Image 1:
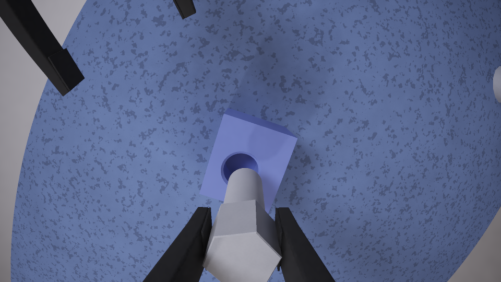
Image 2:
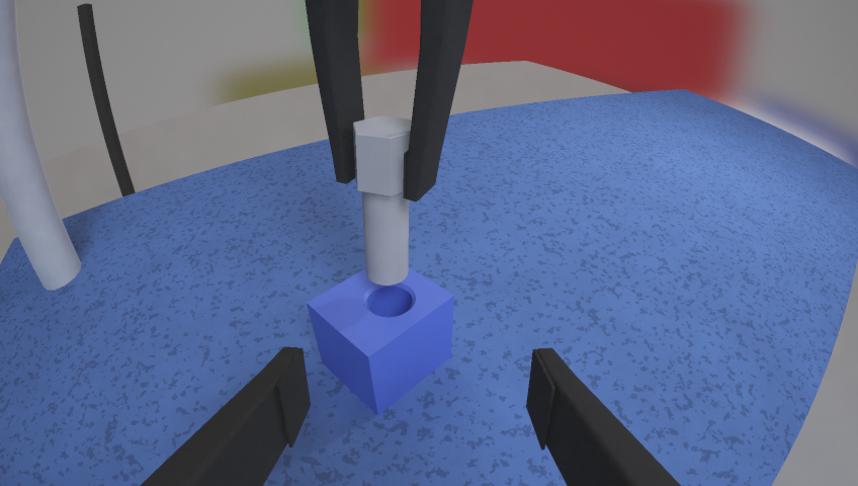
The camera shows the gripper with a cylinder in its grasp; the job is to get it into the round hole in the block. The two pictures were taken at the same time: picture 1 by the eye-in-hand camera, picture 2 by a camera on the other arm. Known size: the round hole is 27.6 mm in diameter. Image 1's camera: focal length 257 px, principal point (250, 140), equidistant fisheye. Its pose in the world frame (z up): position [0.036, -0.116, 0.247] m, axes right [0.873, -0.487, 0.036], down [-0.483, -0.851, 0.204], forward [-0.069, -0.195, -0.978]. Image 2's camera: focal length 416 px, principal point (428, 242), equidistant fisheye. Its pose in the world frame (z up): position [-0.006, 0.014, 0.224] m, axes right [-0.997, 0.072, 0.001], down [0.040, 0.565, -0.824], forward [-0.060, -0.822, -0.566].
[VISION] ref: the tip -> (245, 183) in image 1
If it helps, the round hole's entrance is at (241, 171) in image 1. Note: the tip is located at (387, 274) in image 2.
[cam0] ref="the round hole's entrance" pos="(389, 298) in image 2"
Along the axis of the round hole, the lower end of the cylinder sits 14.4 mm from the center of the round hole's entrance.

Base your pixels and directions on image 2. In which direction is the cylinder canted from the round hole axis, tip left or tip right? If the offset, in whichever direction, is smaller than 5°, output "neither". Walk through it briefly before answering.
Tip at (387, 274)
50 mm back along its center line: (385, 198)
If it were straight, that would be at (381, 198)
The difference has a component of 3.7 px right
At about 1.93 px/mm, that's 3.7 / 1.93 = 1.9 mm
Its back end leans asin(1.9 / 50) = 2° that way, so its tip points left
Final answer: neither
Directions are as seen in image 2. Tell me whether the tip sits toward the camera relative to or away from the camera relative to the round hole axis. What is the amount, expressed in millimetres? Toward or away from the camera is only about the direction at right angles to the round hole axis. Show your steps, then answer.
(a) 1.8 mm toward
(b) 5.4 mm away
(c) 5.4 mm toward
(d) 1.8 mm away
Image 2: tip at (387, 274), round hole at (389, 298)
Image 1: tip at (245, 183), round hole at (241, 171)
Let g be the gap along the axis, d the offset away from image 2's camera, and s the offset to the right in image 2
s ≈ -0.2 mm
In image 2 it looks 14.2 mm out along the axis: 0.74 g + 0.67 d = 14.2
In image 1 it looks 3.1 mm across the axis (right is positive): 0.54 d - 0.84 s = 3.1
Solving: g = 14.3 mm, d = 5.4 mm
Final answer: b
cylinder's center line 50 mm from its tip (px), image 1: (243, 217)
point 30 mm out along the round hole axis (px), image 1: (241, 185)
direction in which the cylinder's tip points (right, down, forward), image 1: [0.00, -0.22, 0.98]
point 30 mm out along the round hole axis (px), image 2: (386, 258)
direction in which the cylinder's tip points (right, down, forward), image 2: [-0.04, 0.82, 0.57]
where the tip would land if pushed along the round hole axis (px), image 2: (388, 292)
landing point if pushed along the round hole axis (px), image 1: (244, 176)
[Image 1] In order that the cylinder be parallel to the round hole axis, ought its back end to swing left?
no
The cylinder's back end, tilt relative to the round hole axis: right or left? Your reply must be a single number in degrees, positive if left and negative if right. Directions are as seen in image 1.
2
